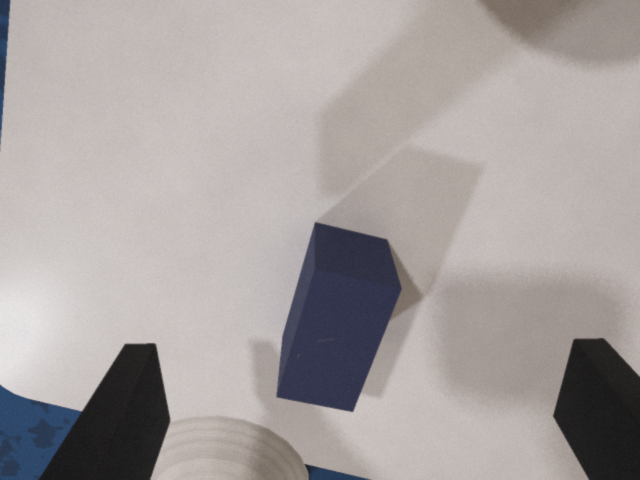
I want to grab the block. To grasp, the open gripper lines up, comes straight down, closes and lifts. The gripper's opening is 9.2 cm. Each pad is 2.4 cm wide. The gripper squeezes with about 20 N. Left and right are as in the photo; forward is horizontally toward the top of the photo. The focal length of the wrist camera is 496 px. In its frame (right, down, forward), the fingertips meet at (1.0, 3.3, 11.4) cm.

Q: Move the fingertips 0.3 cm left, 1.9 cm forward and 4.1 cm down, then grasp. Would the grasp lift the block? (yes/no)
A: yes

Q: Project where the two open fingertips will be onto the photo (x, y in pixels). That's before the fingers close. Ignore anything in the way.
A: (182, 232) and (502, 228)
